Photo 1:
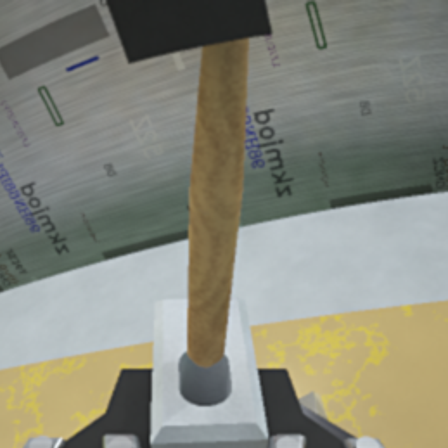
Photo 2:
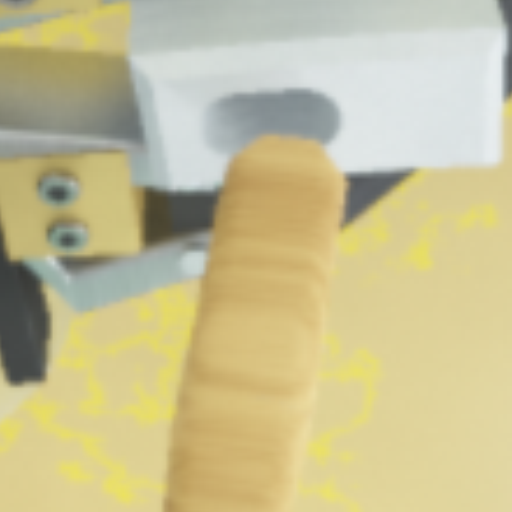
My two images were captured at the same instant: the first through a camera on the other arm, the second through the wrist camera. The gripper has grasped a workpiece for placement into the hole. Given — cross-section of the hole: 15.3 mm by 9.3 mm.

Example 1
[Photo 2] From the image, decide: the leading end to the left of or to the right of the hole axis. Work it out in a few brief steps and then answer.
Leading end at [290, 150], hole at [270, 124]
Gap along the axis ≈ 4.2 mm
Pushed straight in, it lands at [287, 124]
Its miss has a component of 17.4 px right
Scale that way ≈ 9.51 px/mm
Offset = 17.4 / 9.51 = 1.8 mm
=> Right
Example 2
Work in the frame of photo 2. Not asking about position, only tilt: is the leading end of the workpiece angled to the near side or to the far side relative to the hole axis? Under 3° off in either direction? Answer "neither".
neither
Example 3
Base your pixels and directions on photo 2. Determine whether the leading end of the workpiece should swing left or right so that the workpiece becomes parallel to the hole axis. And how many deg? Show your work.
Leading end at [290, 150]
30 mm back along its center line: [249, 377]
If it were straight, that would be at [309, 370]
The difference has a component of 59.9 px left
At about 11.01 px/mm, that's 59.9 / 11.01 = 5.4 mm
Its tail end leans asin(5.4 / 30) = 10° that way, so its leading end points right
=> 10° left
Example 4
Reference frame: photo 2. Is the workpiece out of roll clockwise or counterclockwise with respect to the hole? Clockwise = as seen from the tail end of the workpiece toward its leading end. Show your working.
Across its leading end, its midline runs from [254, 146] to [325, 154]
Matched to the hole, that would run from [254, 148] to [325, 151]
So it's rolled about 6° clockwise
=> Clockwise
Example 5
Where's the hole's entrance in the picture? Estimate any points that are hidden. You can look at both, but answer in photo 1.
[204, 374]
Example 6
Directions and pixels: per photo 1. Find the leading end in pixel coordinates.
[205, 350]
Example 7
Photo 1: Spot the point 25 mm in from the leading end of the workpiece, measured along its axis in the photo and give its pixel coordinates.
[213, 240]
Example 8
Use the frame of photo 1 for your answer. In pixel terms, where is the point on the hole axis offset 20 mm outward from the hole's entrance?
[204, 281]
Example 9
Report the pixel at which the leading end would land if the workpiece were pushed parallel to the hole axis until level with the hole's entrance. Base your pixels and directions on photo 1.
[205, 367]
